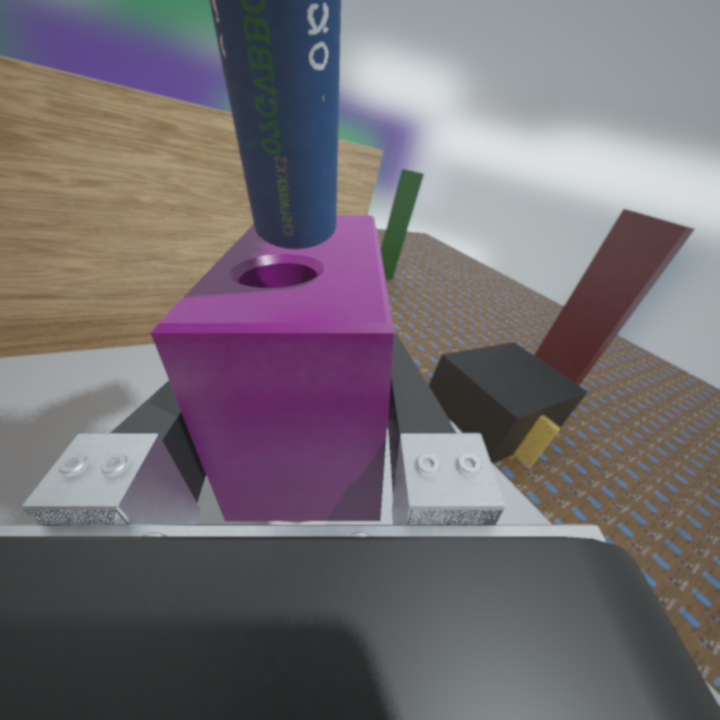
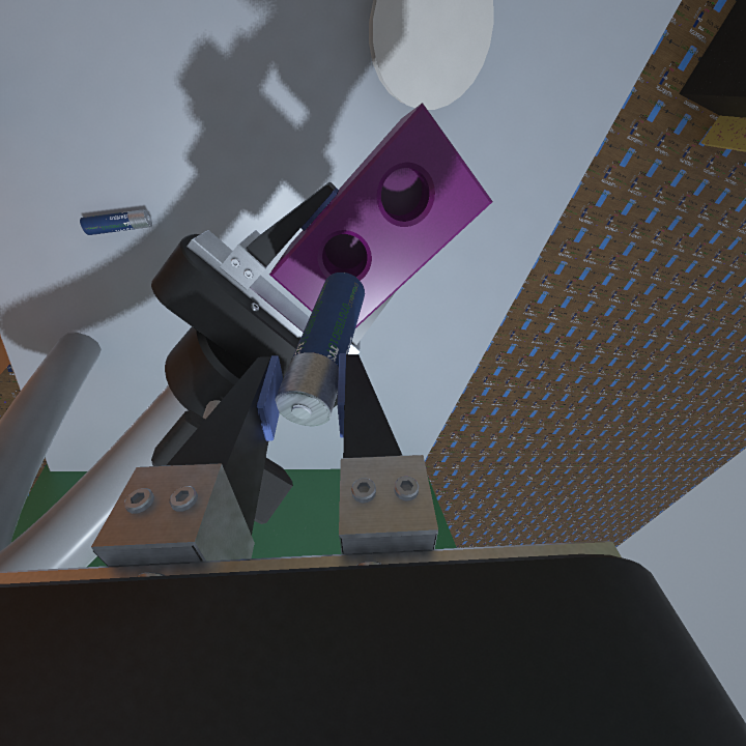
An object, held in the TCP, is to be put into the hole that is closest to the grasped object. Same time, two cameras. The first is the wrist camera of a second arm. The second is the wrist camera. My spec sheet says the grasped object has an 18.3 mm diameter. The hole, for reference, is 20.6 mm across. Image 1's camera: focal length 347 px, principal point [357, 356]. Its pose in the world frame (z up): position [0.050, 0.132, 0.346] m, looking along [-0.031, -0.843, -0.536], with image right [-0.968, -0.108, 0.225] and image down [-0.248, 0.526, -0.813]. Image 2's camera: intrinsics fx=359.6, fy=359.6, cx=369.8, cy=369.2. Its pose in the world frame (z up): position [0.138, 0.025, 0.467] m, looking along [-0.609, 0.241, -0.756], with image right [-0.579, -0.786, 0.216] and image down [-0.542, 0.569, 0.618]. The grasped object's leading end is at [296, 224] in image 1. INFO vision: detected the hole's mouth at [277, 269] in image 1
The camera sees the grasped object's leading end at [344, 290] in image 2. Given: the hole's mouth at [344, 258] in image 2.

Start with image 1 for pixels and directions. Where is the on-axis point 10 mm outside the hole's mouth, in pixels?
[272, 230]

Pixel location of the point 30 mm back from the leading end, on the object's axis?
[281, 52]

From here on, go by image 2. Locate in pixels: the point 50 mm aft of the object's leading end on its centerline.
[314, 375]

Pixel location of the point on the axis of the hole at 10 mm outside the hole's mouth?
[344, 264]

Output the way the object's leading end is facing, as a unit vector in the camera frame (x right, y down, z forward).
[0.16, -0.73, 0.67]

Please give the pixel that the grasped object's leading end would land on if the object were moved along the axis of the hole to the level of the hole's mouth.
[344, 281]

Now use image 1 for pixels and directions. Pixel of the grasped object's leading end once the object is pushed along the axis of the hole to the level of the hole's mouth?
[301, 280]

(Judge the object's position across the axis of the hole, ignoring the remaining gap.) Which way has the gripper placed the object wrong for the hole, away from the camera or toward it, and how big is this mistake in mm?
Toward the camera, 8.7 mm.

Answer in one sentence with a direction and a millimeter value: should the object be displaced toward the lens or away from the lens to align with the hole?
It should be displaced 8.7 mm away from the lens.

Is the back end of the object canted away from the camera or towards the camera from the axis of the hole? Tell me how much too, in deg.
Towards, 20 degrees
